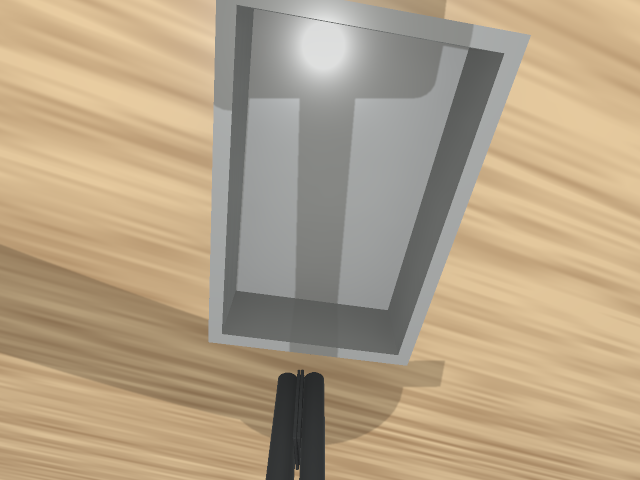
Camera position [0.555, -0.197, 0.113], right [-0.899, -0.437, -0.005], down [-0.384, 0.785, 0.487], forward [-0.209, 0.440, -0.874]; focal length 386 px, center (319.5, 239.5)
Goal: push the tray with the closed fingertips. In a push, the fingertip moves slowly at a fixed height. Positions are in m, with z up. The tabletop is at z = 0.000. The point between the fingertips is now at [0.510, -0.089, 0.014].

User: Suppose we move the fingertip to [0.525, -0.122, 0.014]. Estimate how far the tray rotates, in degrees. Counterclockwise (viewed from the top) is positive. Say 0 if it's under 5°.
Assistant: 0

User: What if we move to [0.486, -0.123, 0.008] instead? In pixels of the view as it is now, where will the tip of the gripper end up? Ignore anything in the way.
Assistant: [402, 334]
